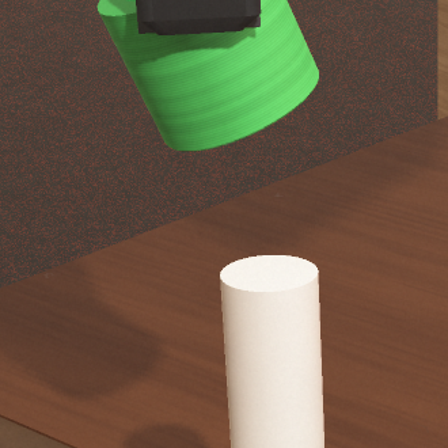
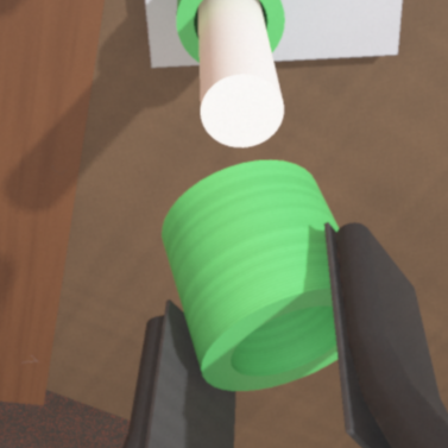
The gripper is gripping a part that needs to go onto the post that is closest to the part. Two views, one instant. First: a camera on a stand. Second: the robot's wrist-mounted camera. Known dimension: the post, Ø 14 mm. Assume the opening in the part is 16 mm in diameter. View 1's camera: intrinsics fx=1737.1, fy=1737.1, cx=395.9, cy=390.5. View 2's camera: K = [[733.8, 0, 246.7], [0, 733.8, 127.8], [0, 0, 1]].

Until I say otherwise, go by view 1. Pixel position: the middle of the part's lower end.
(242, 107)

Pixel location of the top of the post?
(269, 273)

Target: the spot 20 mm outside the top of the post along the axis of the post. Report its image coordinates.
(262, 138)

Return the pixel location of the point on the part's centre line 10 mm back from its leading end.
(211, 43)

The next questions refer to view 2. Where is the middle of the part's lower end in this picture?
(240, 215)

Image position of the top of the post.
(242, 111)

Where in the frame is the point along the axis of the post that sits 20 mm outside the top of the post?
(250, 178)

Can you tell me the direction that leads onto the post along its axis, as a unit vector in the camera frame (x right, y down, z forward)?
[-0.07, -0.50, 0.86]

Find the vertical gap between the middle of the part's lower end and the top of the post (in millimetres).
23.5

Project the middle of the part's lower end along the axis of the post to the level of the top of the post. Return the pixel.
(232, 132)

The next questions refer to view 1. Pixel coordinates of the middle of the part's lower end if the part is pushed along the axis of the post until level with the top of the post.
(250, 264)

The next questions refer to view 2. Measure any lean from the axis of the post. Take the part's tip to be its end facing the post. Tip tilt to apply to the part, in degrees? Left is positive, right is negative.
-12.9°

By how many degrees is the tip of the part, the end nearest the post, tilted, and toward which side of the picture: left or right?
12.9° to the left

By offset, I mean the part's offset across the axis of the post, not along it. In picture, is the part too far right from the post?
No

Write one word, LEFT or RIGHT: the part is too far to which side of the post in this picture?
LEFT

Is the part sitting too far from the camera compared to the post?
Yes

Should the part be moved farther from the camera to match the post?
No

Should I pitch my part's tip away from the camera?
Yes.

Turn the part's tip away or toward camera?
away
